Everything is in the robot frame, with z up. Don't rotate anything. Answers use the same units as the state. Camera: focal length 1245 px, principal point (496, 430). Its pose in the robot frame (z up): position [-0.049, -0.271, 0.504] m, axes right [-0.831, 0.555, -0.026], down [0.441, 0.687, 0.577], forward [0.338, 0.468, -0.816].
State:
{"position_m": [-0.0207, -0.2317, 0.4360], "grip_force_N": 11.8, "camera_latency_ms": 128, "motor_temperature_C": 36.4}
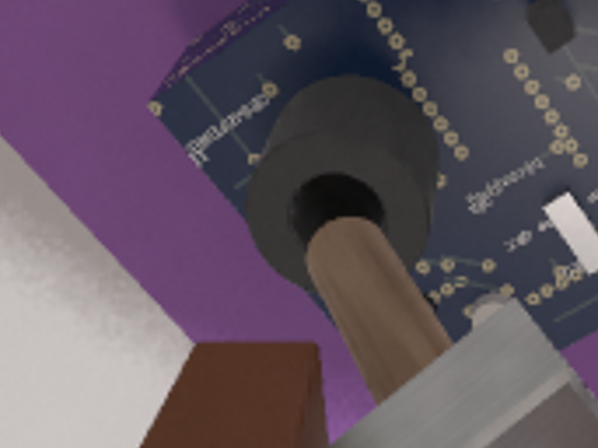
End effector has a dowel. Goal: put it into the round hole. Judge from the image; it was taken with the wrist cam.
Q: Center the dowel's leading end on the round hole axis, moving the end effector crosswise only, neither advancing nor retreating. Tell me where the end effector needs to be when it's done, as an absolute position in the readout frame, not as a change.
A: [-0.0147, -0.2288, 0.4360]
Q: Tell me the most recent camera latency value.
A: 128 ms
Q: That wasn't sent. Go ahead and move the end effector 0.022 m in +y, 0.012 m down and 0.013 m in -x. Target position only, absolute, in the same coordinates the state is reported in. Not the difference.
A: [-0.0337, -0.2097, 0.4240]
